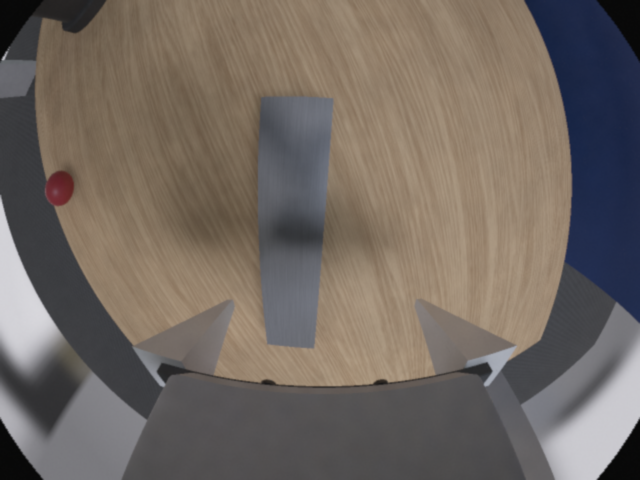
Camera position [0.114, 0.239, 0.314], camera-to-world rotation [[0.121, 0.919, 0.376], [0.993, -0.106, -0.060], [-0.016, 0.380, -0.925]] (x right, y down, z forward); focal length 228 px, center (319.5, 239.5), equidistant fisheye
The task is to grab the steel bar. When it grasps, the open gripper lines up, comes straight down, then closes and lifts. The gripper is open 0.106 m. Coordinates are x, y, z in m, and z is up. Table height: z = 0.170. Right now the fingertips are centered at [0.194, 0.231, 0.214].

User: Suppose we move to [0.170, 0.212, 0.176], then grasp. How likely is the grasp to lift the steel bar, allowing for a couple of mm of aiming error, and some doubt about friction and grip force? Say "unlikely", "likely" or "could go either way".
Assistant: likely
